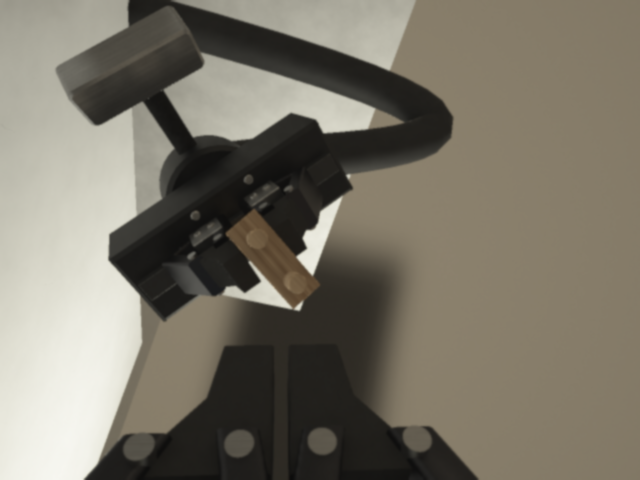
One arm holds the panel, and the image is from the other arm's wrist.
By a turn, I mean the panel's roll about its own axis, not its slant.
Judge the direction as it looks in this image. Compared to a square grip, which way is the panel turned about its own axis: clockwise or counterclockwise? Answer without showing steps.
counterclockwise

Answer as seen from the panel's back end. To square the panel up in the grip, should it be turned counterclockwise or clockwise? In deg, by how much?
counterclockwise, 6°

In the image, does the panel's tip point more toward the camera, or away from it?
toward
